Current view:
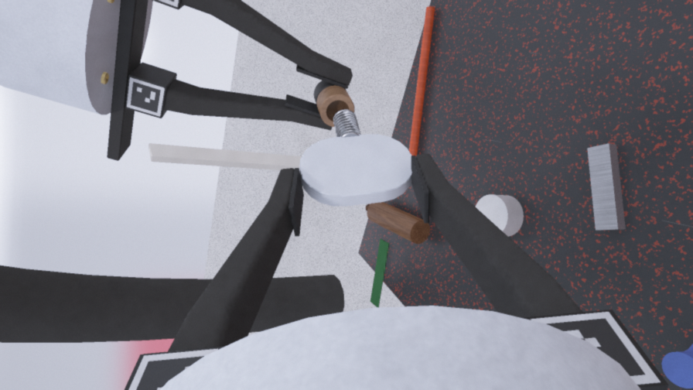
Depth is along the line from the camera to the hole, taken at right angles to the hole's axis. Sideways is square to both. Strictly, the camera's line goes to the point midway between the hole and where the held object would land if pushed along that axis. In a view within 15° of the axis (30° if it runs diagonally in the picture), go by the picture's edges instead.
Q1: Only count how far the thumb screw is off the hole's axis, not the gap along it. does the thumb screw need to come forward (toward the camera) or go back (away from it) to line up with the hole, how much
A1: back, 7 mm

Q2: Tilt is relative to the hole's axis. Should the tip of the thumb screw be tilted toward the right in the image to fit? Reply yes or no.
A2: no

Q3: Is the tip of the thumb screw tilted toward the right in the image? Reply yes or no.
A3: yes

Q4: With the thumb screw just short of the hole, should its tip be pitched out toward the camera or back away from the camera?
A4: Back away from the camera
